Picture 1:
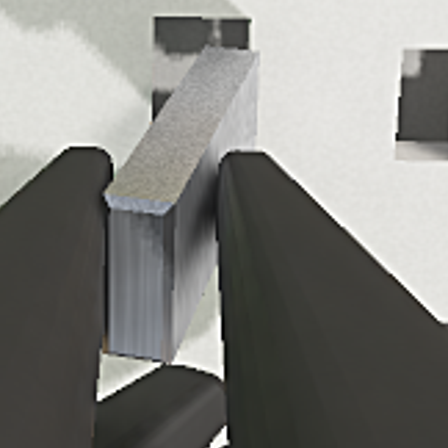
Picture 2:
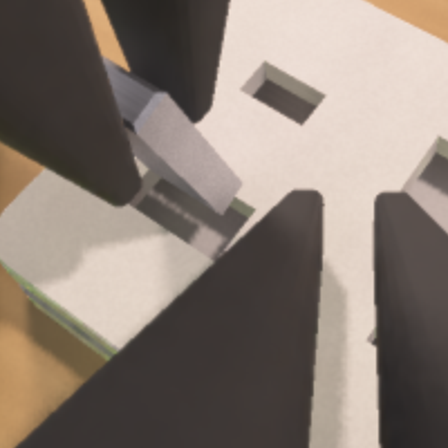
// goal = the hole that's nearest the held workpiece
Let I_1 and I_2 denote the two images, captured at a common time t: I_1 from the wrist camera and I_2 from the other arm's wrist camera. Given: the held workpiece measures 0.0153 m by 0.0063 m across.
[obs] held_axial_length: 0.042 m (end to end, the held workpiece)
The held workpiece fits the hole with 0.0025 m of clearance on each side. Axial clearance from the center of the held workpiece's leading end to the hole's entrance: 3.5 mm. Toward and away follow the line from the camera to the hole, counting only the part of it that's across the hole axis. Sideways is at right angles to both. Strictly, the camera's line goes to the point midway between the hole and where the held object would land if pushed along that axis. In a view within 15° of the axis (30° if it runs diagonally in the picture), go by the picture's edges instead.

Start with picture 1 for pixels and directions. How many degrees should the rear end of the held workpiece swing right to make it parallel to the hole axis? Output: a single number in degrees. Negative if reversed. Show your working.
Tip at (231, 109)
30 mm back along its center line: (169, 223)
If it were straight, that would be at (244, 230)
The difference has a component of 75.0 px left
At about 10.74 px/mm, that's 75.0 / 10.74 = 7.0 mm
Its rear end leans asin(7.0 / 30) = 13° that way, so its tip points right
So: 13
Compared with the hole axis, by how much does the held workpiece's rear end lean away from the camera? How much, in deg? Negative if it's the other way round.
-2
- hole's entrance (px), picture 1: (199, 99)
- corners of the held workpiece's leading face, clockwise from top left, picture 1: (213, 51), (253, 55), (249, 166), (210, 161)
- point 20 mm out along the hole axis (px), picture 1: (202, 170)
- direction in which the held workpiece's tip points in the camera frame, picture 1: [0.26, -0.26, 0.93]
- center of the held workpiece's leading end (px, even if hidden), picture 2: (197, 178)
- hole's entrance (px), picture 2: (188, 204)
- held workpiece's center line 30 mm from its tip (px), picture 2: (135, 116)
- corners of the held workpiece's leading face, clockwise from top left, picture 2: (174, 147), (238, 186), (222, 210), (158, 170)
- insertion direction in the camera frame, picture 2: [0.01, 0.57, 0.82]
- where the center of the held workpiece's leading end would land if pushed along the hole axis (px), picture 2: (200, 188)
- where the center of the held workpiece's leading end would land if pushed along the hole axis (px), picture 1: (230, 98)
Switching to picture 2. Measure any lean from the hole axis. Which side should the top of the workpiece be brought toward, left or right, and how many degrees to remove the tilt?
Right, 11°
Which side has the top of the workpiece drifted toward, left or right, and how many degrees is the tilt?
Left, 11°
